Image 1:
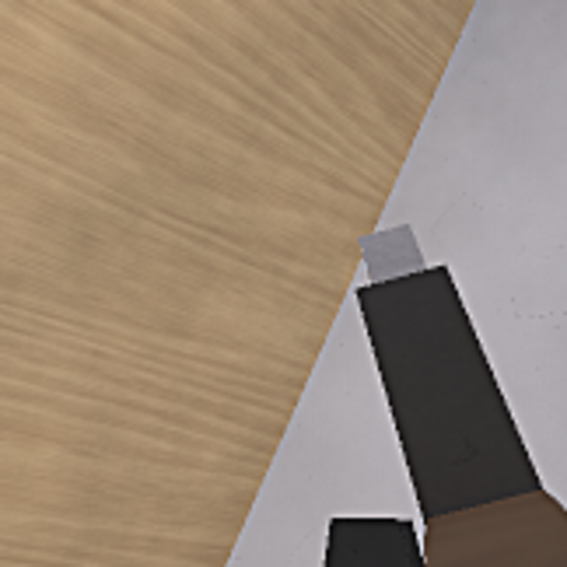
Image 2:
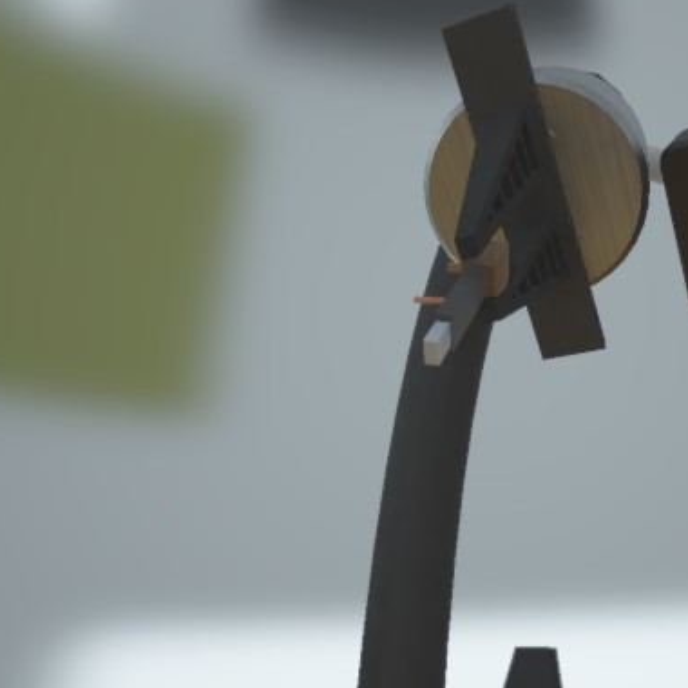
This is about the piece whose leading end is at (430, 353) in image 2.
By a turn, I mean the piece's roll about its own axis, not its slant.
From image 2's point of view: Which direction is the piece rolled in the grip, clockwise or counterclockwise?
Clockwise
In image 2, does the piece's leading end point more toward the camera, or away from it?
Toward
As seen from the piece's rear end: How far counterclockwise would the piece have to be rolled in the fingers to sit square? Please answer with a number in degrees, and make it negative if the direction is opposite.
-17.2
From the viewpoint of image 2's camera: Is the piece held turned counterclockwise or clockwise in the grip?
Clockwise
